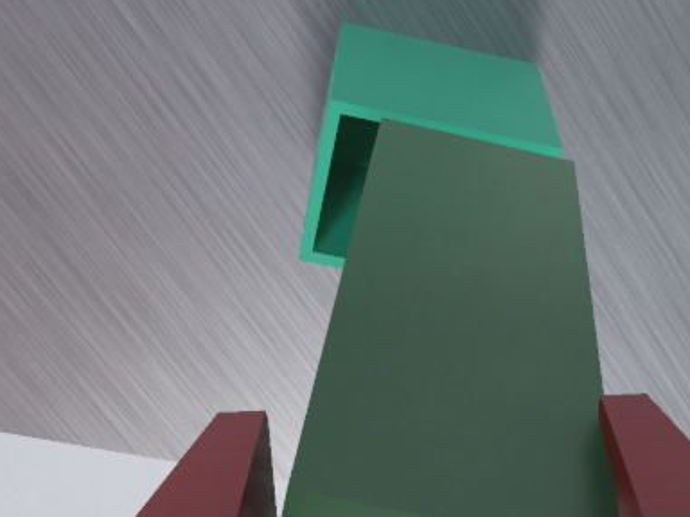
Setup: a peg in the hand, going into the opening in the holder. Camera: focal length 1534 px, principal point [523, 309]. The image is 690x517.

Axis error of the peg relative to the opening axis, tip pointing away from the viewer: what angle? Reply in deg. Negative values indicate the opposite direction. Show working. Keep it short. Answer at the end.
Tip at [463, 199]
50 mm back along its center line: [448, 403]
If it were straight, that would be at [485, 408]
The difference has a component of 6.6 px toward the viewer
At about 10.52 px/mm, that's 6.6 / 10.52 = 0.6 mm
Its tail end leans asin(0.6 / 50) = 1° that way, so its tip points away from the viewer
So: 1
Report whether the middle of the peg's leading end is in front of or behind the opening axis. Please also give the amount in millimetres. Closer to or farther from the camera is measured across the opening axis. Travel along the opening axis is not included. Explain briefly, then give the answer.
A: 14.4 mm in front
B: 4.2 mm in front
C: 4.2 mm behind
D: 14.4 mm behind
Tip at [463, 199], opening at [429, 205]
Gap along the axis ≈ 10.2 mm
Pushed straight in, it lands at [460, 170]
Its miss has a component of 32.7 px toward the viewer
Scale that way ≈ 7.85 px/mm
Offset = 32.7 / 7.85 = 4.2 mm
So: B
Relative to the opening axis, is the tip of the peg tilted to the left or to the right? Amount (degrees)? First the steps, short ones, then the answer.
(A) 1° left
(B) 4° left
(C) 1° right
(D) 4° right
Tip at [463, 199]
50 mm back along its center line: [448, 403]
If it were straight, that would be at [485, 408]
The difference has a component of 36.7 px to the left
At about 11.94 px/mm, that's 36.7 / 11.94 = 3.1 mm
Its tail end leans asin(3.1 / 50) = 4° that way, so its tip points to the right
So: D
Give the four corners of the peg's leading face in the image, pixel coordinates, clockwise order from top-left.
[381, 117], [574, 161], [542, 279], [355, 237]
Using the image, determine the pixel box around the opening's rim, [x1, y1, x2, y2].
[312, 113, 548, 291]
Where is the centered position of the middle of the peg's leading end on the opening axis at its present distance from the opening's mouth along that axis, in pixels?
[430, 236]
